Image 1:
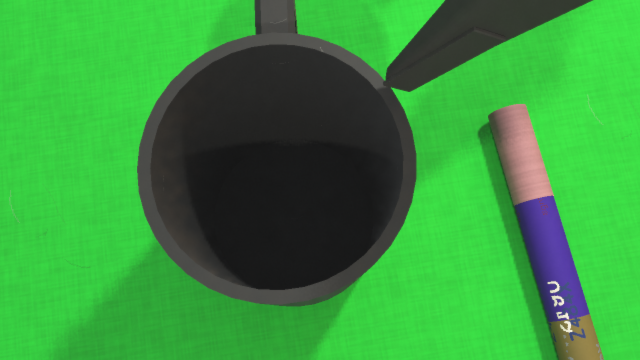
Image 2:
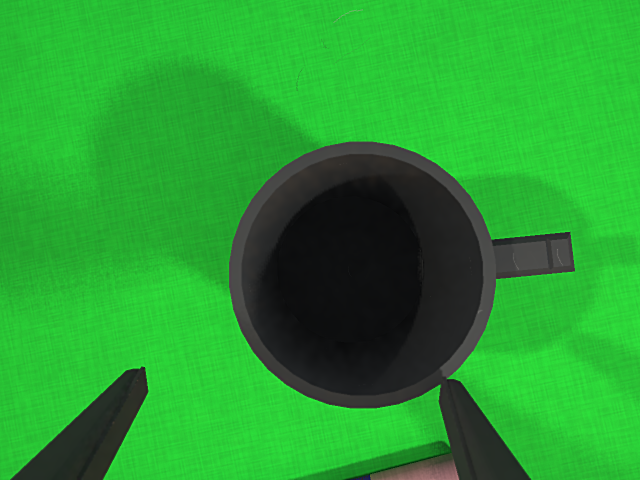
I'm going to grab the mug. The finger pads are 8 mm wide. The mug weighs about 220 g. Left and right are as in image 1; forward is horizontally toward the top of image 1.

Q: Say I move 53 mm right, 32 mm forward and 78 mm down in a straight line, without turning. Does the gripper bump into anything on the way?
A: No
